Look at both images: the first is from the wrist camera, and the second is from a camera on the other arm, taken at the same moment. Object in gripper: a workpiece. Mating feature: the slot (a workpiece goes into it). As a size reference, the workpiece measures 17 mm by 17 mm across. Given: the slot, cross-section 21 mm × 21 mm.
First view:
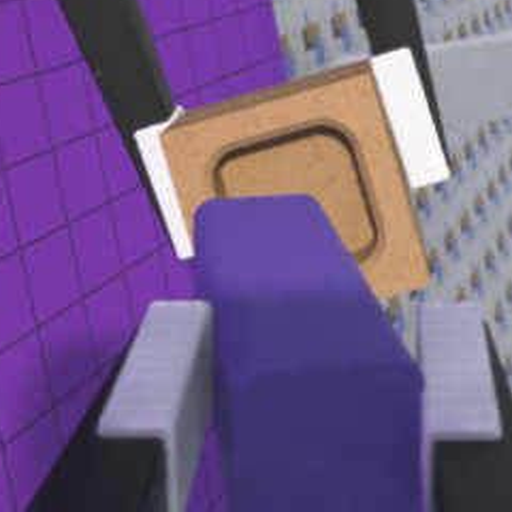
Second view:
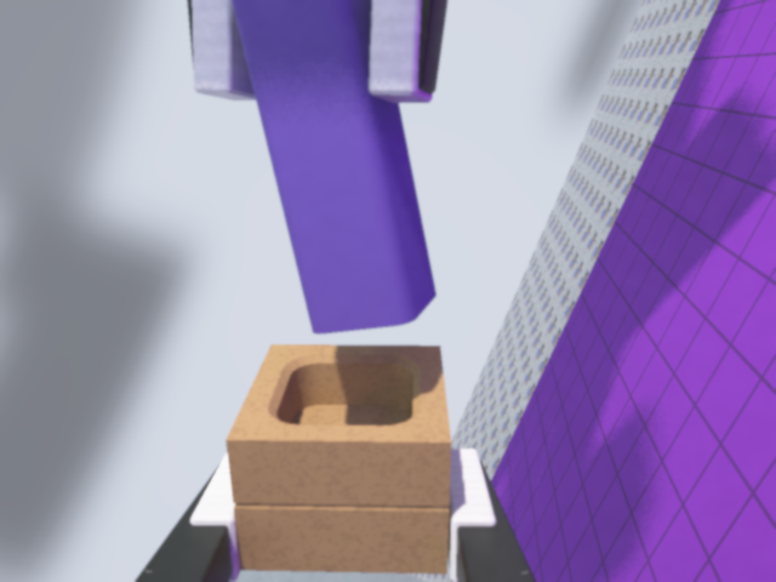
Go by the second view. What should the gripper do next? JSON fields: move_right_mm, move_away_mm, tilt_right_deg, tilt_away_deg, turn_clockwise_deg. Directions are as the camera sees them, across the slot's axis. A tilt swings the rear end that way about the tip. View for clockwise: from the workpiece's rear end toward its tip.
{"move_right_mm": -4.8, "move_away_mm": -2.3, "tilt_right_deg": 11, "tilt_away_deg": -8, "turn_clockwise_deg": -16}

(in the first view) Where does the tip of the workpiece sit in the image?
x=258, y=258

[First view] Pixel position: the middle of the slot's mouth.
x=294, y=209

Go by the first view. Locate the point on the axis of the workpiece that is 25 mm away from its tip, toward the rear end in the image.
x=285, y=334

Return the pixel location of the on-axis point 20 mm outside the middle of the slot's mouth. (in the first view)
x=280, y=246

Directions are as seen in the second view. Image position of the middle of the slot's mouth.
x=348, y=386

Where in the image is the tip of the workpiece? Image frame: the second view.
x=376, y=313

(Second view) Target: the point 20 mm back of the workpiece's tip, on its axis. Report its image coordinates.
x=349, y=188

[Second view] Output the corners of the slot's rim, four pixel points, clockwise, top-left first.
x=294, y=356, x=412, y=357, x=413, y=421, x=270, y=420

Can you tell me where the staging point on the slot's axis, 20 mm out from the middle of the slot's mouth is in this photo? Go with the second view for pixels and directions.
x=344, y=268

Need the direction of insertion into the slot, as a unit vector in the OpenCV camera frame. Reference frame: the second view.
[0.01, 0.94, 0.35]

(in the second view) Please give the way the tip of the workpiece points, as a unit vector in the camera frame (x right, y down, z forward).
[0.20, 0.96, 0.21]

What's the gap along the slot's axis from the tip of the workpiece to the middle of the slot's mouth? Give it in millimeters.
11.7 mm

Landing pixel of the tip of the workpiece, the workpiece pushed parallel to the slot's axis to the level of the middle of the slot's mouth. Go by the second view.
x=377, y=378

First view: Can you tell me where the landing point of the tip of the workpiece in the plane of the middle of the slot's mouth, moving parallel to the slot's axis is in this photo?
x=268, y=236
